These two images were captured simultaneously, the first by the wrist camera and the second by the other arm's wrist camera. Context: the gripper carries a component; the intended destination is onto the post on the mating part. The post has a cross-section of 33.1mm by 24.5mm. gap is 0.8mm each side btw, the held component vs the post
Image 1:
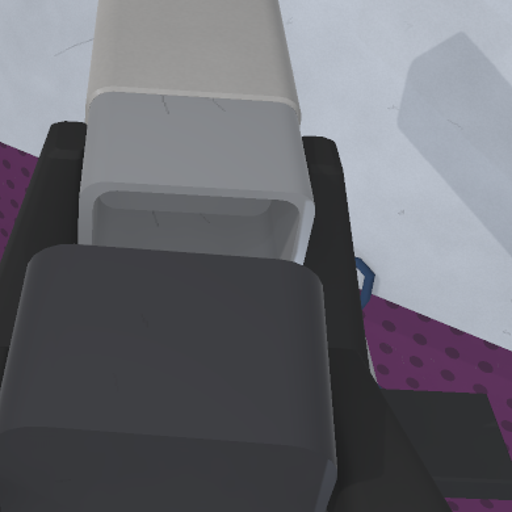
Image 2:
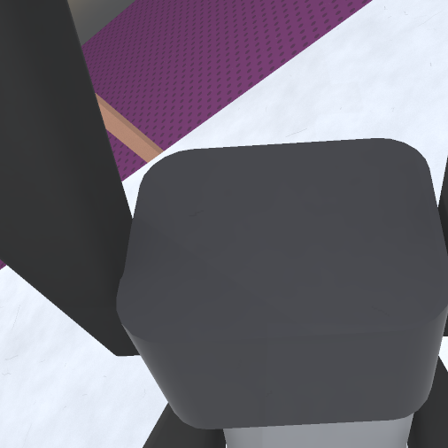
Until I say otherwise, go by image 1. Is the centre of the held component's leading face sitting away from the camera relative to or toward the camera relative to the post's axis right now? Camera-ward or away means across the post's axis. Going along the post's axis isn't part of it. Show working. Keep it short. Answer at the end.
Image 1: leading end at [171, 321], post at [192, 251]
Image 2: leading end at [299, 330], post at [316, 347]
Let g be the gap along the axis, d the offset away from image 1's camera, and s the offset to the right in image 1
s ≈ -3.1 mm
In image 1 it looks 9.5 mm out along the axis: 0.69 g + 0.72 d + 0.01 s = 9.5
In image 2 it looks 2.6 mm out along the axis: 0.55 g - 0.83 d + 0.08 s = 2.6
Solving: g = 10.3 mm, d = 3.4 mm
Answer: away

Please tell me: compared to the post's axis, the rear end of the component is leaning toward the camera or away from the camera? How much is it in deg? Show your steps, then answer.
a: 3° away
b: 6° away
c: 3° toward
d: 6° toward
If it were straight, the component would be seen about 48° from end-on
It's seen about 54° from end-on
Its rear end leans 54 - 48 = 6° away from the camera, so its leading end points toward the camera
Answer: b

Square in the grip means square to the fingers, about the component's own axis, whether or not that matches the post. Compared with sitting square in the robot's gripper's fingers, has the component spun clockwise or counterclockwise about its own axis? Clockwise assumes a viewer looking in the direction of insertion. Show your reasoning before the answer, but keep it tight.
Across its leading end, its midline runs from [31, 310] to [312, 331]
Square in the fingers, that would run from [31, 313] to [312, 328]
So it's rolled about 2° clockwise
Answer: clockwise

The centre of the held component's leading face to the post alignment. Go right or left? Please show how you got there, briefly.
Leading end at [171, 321], post at [192, 251]
Gap along the axis ≈ 10.2 mm
Pushed straight on, it lands at [171, 268]
Its miss has a component of 21.3 px left
Scale that way ≈ 6.83 px/mm
Offset = 21.3 / 6.83 = 3.1 mm
Answer: right

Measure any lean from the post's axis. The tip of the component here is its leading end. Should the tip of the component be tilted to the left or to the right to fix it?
The tip should be tilted to the left.

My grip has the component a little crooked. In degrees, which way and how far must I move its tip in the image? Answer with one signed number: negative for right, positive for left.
4°

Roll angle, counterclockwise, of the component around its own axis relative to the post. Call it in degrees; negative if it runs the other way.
+2

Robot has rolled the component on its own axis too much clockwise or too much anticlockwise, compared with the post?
anticlockwise
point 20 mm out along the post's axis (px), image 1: [195, 360]
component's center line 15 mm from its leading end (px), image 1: [164, 417]
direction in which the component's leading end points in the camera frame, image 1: [0.06, -0.70, 0.71]
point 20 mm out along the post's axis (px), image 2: [316, 272]
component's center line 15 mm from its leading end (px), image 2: [291, 276]
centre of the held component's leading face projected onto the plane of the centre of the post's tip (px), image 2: [300, 365]

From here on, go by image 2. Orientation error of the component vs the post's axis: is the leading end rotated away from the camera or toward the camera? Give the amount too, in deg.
away, 6°

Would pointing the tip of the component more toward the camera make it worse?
No
